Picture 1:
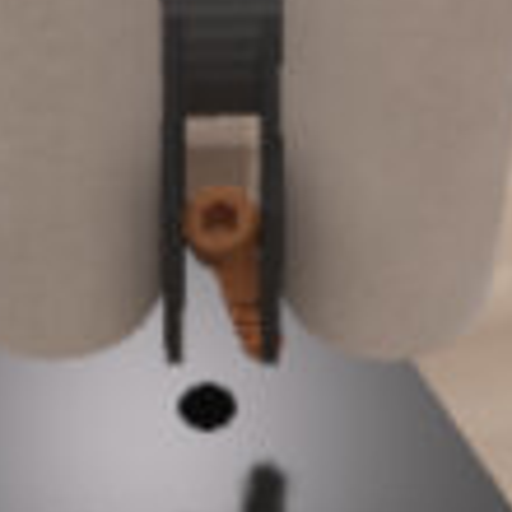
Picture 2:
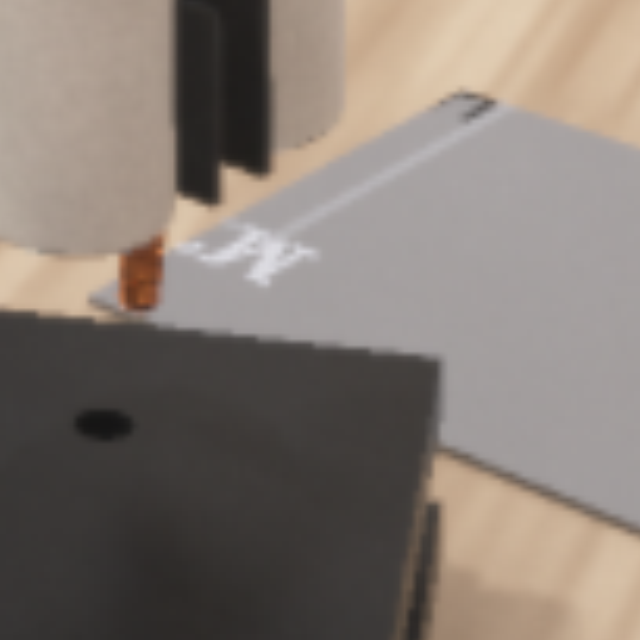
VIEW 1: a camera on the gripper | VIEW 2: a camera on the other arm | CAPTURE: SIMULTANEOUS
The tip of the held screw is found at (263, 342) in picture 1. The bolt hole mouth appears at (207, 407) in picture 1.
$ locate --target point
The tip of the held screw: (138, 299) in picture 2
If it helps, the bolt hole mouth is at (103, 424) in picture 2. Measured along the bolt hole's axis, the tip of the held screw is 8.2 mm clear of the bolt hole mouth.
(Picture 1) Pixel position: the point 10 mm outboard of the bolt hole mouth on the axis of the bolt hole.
(206, 322)
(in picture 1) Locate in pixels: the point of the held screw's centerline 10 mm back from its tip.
(240, 280)
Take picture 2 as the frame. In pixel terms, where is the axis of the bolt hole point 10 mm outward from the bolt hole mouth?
(101, 294)
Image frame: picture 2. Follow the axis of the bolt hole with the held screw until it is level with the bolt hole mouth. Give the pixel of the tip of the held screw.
(140, 405)
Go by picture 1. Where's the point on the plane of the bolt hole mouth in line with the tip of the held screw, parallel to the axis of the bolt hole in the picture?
(261, 411)
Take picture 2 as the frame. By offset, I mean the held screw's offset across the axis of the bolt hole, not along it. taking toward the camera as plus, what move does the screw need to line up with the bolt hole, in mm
+2.8 mm
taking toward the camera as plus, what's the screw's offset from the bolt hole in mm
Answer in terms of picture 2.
-2.8 mm
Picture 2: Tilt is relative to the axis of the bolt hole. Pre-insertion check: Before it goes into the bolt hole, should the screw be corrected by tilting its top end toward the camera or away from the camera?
Its top end should be tilted 15° away from the camera.
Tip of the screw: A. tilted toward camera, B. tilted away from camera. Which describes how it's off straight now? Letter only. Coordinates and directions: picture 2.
B
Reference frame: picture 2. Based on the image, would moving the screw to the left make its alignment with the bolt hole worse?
No
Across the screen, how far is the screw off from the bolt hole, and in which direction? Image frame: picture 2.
2.6 mm to the right
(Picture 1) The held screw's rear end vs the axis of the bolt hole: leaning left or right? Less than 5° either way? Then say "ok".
left
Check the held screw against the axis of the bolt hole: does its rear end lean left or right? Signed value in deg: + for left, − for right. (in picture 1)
9
